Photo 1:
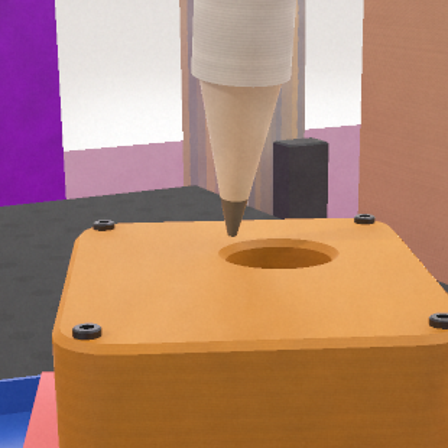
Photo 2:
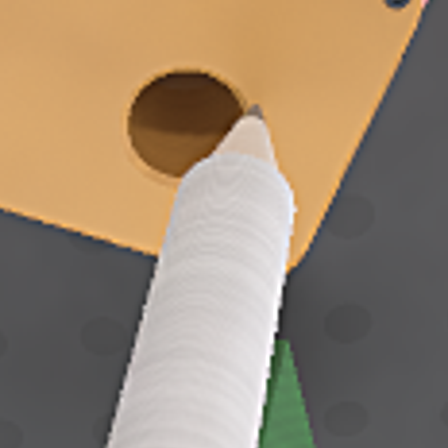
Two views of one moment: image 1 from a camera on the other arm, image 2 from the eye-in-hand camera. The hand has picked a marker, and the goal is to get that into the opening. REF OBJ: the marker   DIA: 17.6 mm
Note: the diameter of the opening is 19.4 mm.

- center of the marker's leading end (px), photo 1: (232, 235)
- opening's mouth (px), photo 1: (278, 253)
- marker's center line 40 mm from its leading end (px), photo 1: (244, 18)
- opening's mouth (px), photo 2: (186, 129)
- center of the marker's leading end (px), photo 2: (256, 109)
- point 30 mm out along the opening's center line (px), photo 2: (187, 226)
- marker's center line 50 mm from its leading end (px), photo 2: (218, 281)
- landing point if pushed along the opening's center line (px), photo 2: (255, 105)
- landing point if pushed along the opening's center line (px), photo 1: (232, 241)
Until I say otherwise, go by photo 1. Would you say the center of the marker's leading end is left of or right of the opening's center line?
left
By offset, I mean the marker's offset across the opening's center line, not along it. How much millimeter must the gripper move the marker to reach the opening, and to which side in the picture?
9 mm to the right
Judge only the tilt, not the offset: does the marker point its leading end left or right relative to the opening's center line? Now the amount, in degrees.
left, 4°
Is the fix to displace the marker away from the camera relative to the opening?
No
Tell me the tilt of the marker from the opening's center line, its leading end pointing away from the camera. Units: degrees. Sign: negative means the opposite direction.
7
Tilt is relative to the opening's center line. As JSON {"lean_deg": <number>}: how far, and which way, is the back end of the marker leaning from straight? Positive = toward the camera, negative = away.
{"lean_deg": 7}
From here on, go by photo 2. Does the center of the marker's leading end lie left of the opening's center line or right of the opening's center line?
right
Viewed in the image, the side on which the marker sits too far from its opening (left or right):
Right
